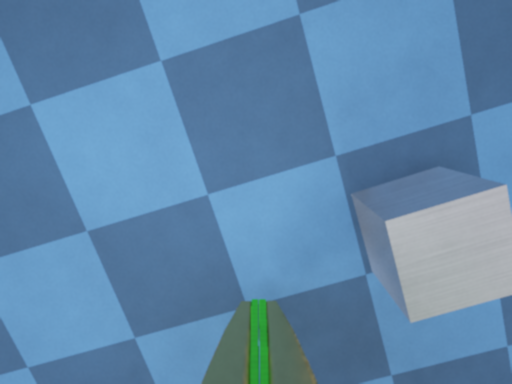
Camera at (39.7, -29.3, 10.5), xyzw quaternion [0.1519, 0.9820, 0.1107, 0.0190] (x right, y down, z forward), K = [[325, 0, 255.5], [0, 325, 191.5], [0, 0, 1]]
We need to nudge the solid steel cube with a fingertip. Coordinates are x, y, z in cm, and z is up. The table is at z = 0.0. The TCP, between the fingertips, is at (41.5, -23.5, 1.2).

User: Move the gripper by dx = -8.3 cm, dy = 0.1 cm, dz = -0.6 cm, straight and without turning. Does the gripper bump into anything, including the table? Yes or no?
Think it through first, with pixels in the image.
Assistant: Path of the gripper's tip: (258, 312) to (505, 235)
Height above the table: 1.2 cm to 0.6 cm
After 3.0 cm, a finger hits the solid steel cube at (409, 316).
Answer: Yes
